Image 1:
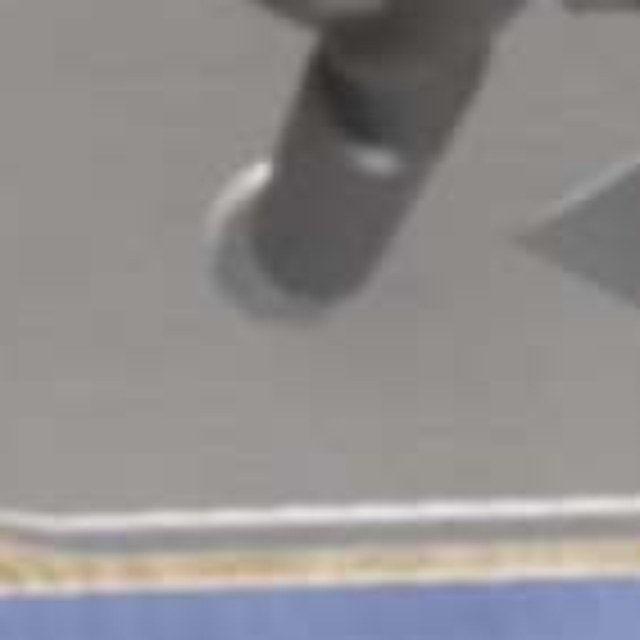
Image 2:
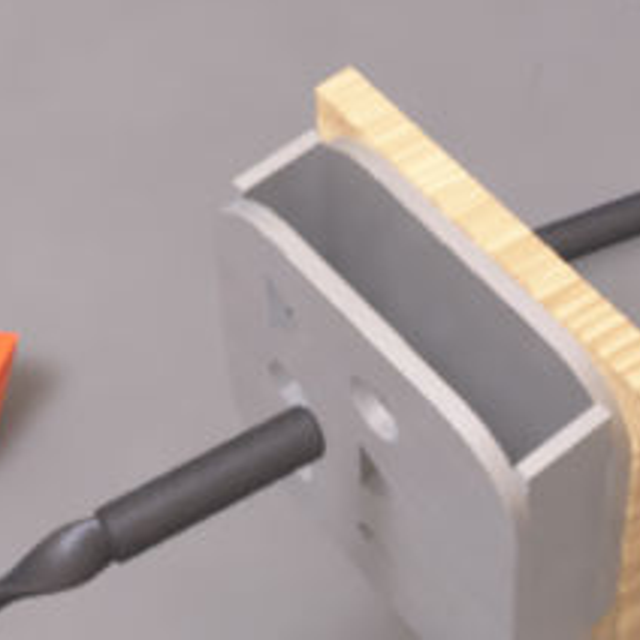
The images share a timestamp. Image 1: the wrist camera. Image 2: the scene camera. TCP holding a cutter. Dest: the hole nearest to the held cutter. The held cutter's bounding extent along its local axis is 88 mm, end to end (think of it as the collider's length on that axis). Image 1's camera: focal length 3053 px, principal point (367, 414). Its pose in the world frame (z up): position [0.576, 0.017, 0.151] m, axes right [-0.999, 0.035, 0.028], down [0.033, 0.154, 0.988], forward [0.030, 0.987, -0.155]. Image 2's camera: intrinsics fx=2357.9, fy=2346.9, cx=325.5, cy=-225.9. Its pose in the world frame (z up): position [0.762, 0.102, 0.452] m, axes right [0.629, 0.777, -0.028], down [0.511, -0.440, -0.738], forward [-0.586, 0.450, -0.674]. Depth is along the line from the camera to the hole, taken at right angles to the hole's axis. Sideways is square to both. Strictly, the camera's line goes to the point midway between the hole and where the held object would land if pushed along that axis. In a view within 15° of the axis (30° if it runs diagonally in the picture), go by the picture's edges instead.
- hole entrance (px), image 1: (289, 244)
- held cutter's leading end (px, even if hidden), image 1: (316, 237)
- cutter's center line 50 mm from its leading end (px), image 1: (410, 35)
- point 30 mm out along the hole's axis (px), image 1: (261, 148)
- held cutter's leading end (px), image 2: (314, 428)
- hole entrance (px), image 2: (372, 408)
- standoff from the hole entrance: 10.5 mm
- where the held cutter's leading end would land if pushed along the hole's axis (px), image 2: (363, 393)
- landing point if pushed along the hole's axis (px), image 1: (323, 266)
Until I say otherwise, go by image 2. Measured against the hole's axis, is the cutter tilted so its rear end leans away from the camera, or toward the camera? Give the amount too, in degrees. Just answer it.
away, 4 degrees
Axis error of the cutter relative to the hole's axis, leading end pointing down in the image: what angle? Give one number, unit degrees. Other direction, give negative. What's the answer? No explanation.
8
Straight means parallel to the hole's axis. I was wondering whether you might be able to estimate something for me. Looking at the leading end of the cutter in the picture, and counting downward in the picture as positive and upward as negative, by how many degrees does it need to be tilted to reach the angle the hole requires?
-8°
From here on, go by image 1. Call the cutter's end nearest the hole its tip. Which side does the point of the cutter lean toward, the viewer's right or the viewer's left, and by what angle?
The viewer's left, 9°
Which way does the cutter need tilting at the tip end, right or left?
Right
